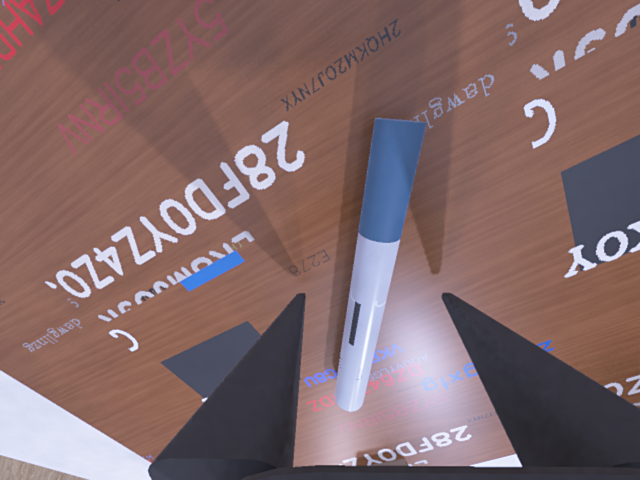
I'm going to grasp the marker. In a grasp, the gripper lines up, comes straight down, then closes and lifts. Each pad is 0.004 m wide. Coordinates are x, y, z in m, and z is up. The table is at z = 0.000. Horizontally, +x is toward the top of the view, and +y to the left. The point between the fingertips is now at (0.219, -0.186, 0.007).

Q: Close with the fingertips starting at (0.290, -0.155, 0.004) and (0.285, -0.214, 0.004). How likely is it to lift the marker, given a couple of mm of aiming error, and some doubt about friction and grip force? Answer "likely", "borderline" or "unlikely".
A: likely
